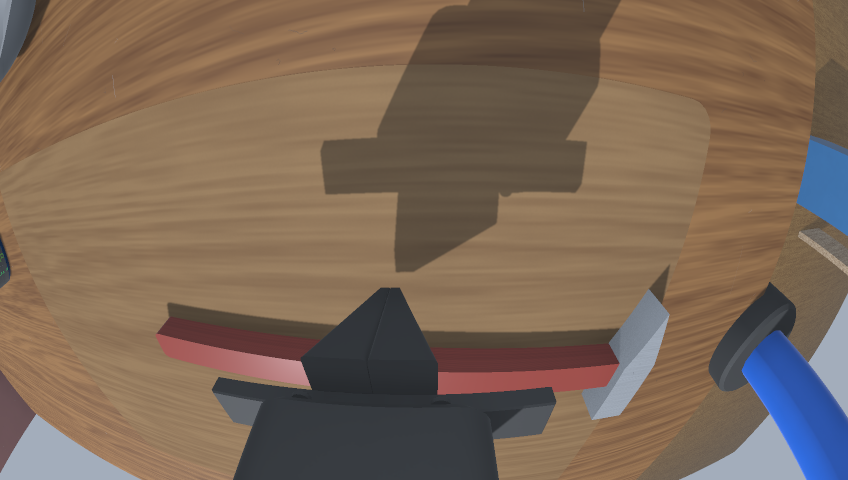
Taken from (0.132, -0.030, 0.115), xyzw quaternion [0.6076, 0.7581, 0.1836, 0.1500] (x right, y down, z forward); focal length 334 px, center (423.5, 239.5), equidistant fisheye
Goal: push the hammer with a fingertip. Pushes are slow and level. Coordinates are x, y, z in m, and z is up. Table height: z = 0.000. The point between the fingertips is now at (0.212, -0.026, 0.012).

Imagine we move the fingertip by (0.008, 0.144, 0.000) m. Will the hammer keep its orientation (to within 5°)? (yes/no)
no

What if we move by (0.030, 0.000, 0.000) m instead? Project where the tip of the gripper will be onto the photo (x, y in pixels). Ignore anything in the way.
(380, 349)

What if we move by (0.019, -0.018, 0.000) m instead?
(342, 323)

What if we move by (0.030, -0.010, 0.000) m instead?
(359, 345)
